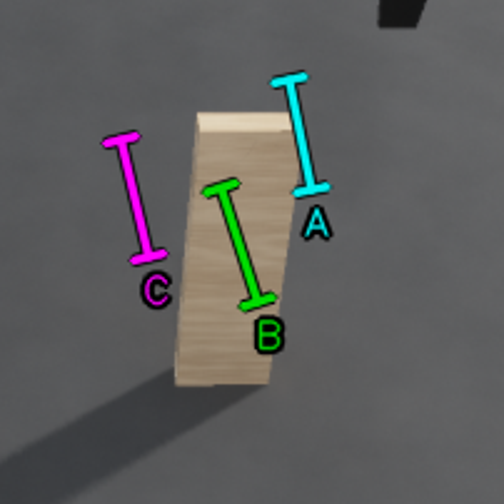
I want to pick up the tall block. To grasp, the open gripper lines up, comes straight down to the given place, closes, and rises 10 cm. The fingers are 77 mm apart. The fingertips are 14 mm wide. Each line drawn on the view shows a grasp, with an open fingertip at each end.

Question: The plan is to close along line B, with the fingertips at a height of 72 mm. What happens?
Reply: It's held firmly, and lifts cleanly.
